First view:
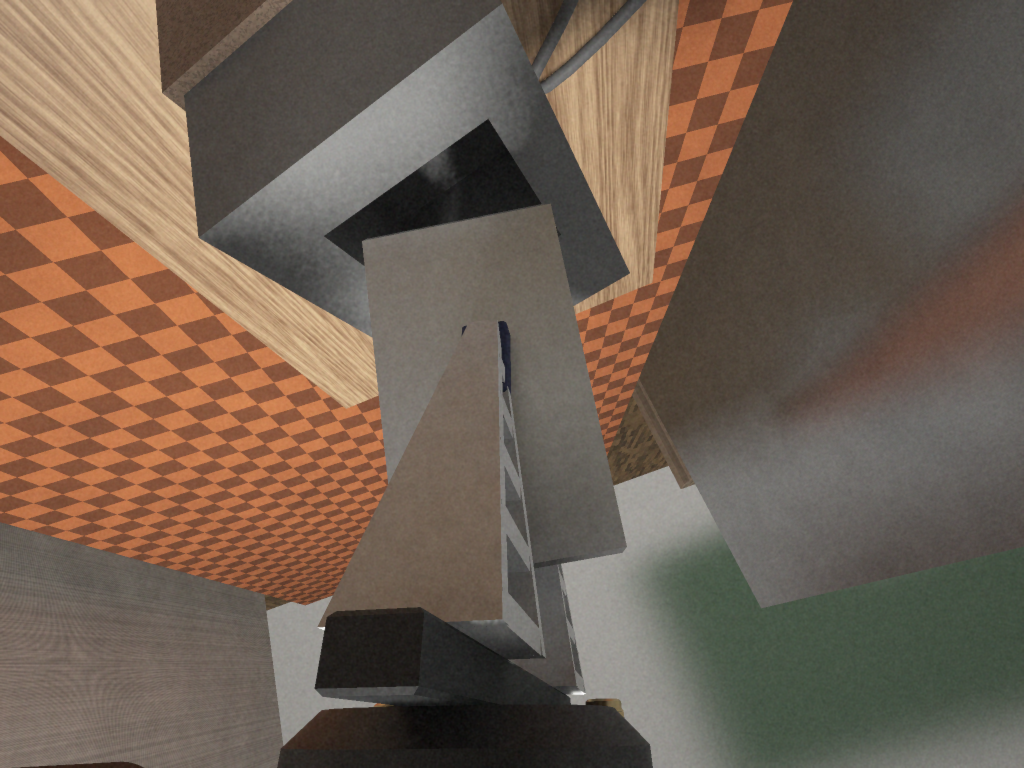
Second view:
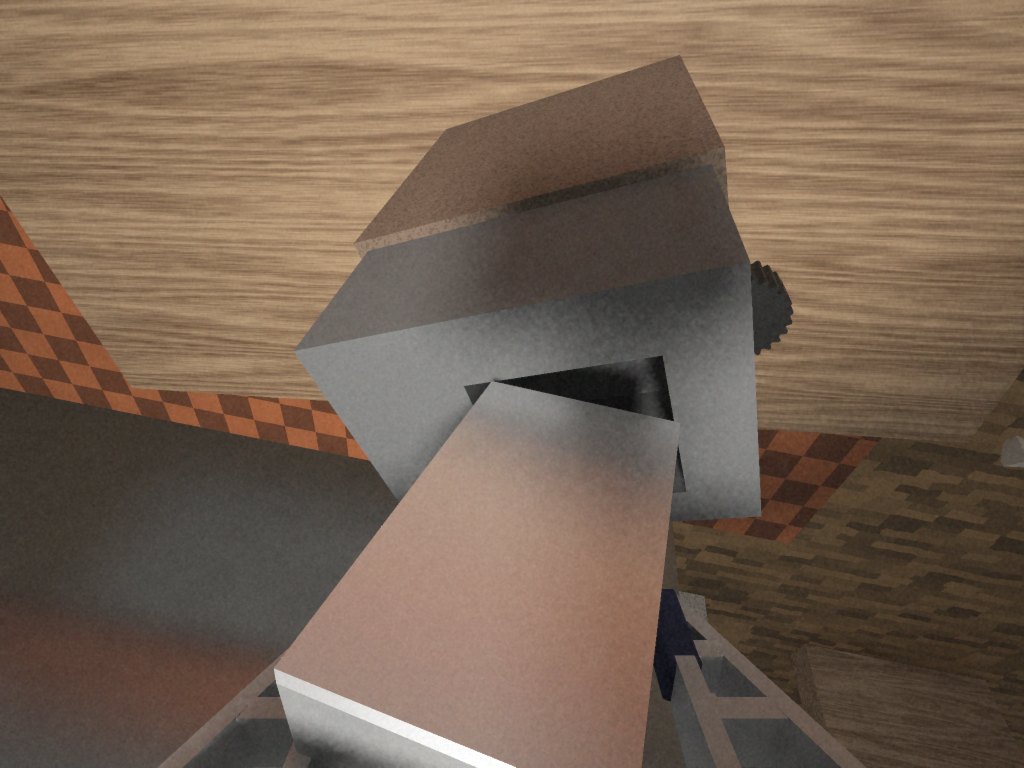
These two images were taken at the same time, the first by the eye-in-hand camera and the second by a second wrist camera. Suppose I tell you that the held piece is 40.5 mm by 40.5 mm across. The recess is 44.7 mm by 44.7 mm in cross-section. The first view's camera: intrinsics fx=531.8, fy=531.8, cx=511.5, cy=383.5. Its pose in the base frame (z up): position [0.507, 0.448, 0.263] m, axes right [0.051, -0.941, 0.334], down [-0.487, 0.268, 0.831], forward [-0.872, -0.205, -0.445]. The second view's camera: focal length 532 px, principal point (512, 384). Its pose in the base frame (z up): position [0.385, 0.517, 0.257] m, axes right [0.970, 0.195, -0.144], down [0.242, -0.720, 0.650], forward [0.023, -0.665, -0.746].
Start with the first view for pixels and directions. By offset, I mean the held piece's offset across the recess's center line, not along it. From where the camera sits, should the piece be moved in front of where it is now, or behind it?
in front
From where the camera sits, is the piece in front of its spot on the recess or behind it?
behind
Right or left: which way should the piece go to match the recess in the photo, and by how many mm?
Left, 0.8 mm
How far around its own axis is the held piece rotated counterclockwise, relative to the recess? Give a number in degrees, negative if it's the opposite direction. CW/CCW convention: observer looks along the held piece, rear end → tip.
-19
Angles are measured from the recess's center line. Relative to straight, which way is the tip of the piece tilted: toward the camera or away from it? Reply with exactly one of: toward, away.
toward
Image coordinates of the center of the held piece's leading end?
(470, 264)
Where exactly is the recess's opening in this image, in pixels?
(454, 235)
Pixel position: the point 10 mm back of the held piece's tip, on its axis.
(476, 301)
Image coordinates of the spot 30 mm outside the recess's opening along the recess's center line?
(492, 328)
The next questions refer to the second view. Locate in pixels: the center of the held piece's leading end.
(572, 472)
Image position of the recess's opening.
(580, 441)
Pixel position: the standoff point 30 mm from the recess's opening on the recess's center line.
(573, 550)
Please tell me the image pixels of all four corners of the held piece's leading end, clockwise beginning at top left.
(496, 383), (675, 423), (641, 555), (490, 512)
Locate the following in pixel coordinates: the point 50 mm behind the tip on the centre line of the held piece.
(498, 669)
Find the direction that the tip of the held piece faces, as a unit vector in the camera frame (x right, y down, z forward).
[0.32, -0.47, 0.82]
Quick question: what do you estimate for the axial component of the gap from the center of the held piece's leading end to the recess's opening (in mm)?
9.3 mm
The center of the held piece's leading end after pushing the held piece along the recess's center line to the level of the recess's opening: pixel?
(574, 443)
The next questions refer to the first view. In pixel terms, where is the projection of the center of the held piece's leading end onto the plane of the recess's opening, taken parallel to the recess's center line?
(459, 237)
